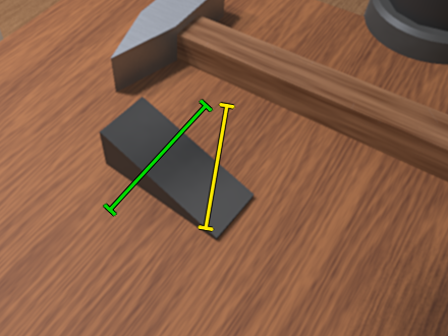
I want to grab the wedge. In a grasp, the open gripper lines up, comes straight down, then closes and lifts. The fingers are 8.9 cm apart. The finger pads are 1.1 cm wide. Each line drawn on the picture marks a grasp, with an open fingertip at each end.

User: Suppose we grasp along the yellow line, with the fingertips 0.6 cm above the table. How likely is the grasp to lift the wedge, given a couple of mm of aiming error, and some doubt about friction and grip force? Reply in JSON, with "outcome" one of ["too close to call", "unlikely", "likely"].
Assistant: {"outcome": "unlikely"}
